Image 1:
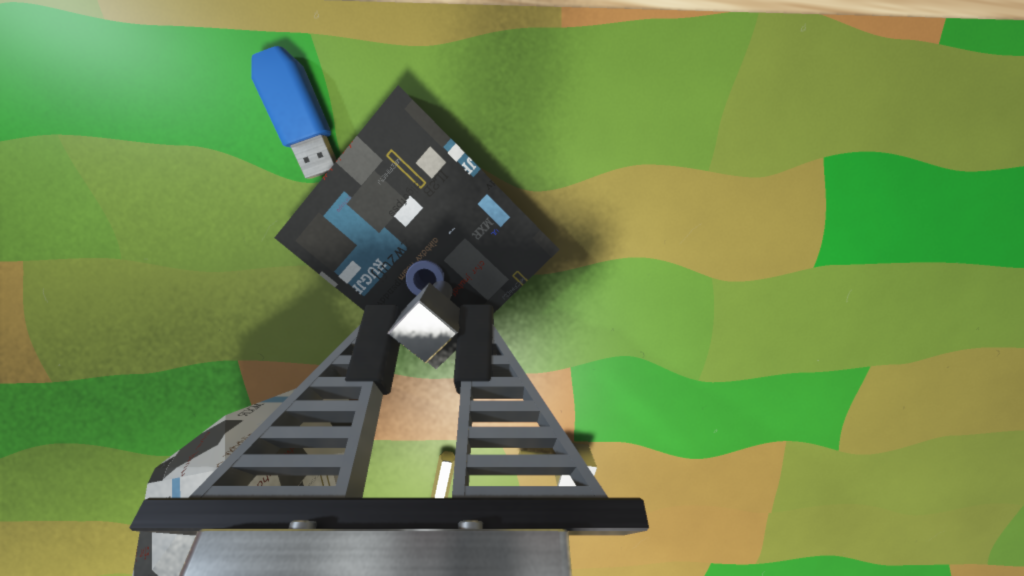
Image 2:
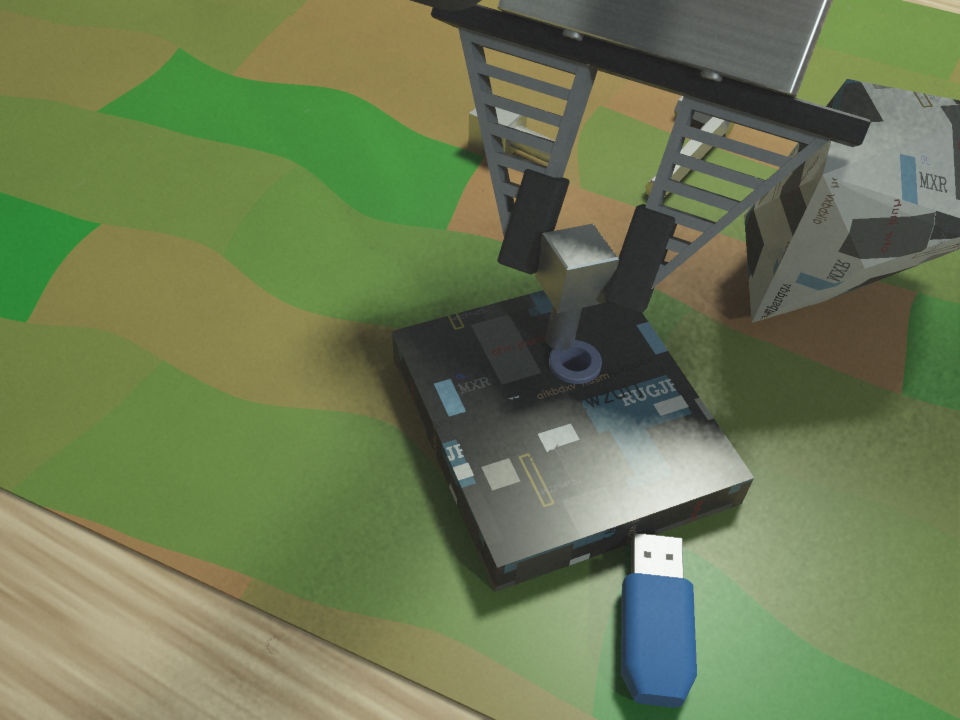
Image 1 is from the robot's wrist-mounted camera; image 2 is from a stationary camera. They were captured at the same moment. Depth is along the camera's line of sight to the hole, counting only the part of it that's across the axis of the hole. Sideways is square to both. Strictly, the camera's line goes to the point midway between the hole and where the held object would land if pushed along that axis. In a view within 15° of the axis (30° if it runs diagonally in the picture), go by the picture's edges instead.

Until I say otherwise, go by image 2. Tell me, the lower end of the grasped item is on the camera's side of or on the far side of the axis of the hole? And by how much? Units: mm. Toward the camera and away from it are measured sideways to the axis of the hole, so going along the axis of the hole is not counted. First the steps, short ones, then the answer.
Image 2: tip at [559, 340], hole at [575, 358]
Image 1: tip at [441, 290], hole at [424, 280]
Let g be the gap along the axis, d the offset away from image 2's camera, and s the offset to the right in image 2
s ≈ -5.1 mm
In image 2 it looks 4.4 mm out along the axis: 0.65 g + 0.76 d + 0.01 s = 4.4
In image 1 it looks 7.5 mm across the axis (right is positive): 0.76 d - 0.65 s = 7.5
Solving: g = 0.4 mm, d = 5.5 mm
Answer: 5.5 mm to the far side
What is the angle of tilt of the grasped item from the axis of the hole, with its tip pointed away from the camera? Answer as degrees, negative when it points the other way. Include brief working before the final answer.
Tip at [559, 340]
30 mm back along its center line: [577, 258]
If it were straight, that would be at [571, 262]
The difference has a component of 5.4 px away from the camera
At about 2.74 px/mm, that's 5.4 / 2.74 = 2.0 mm
Its back end leans asin(2.0 / 30) = 4° that way, so its tip points towards the camera
Answer: -4
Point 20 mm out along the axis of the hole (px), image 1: [413, 296]
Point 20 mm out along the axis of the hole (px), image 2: [584, 309]
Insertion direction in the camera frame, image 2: [-0.03, 0.64, 0.77]
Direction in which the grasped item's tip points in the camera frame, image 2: [-0.09, 0.68, 0.73]
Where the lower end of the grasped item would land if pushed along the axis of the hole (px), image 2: [559, 341]
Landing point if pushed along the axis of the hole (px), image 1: [442, 290]
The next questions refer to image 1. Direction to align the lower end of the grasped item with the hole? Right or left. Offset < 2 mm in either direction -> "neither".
Left
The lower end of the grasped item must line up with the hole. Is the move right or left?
Left
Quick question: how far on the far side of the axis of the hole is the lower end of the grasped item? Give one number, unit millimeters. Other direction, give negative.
+0.2
